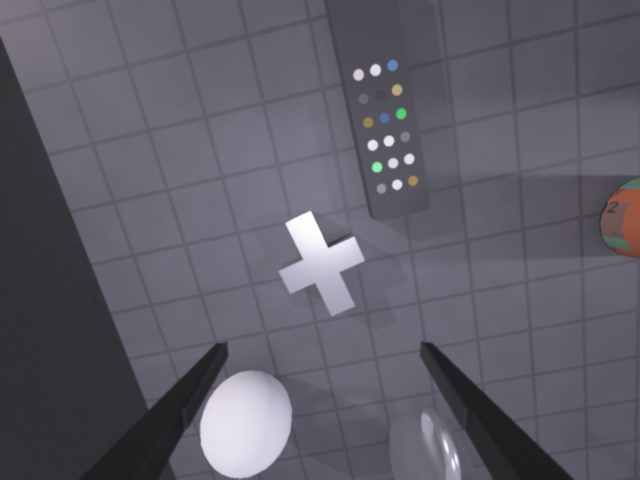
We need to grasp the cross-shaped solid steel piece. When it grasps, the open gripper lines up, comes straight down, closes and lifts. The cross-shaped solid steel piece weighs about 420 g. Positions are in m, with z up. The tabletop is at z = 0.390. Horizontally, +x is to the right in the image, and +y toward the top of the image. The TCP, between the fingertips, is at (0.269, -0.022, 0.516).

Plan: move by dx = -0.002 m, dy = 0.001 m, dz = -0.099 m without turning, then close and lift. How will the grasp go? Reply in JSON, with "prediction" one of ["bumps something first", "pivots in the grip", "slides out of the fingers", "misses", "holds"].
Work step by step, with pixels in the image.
Open fingertips: (270, 269) and (369, 268)
Their height above the table: 0.027 m
Way in: clear.
Between the pads: nothing. They close 0.007 m short of it.
Answer: {"prediction": "misses"}

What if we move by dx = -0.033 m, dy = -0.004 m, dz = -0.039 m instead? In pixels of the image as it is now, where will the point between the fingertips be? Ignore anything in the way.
(261, 311)

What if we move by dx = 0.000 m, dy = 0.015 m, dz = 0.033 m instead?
(324, 375)

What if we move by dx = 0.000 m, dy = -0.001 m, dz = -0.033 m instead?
(323, 311)
